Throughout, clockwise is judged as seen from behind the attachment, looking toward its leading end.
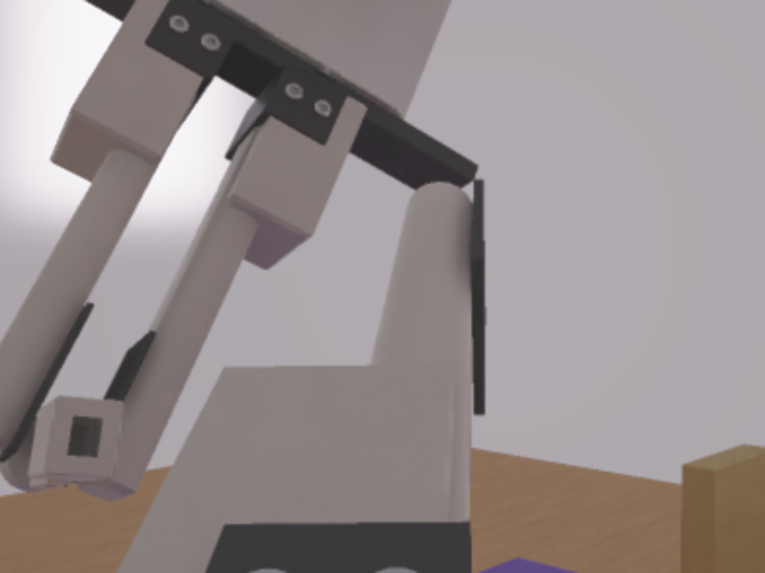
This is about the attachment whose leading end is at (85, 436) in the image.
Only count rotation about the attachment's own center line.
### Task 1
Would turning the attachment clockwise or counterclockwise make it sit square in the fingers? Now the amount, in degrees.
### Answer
counterclockwise, 18°
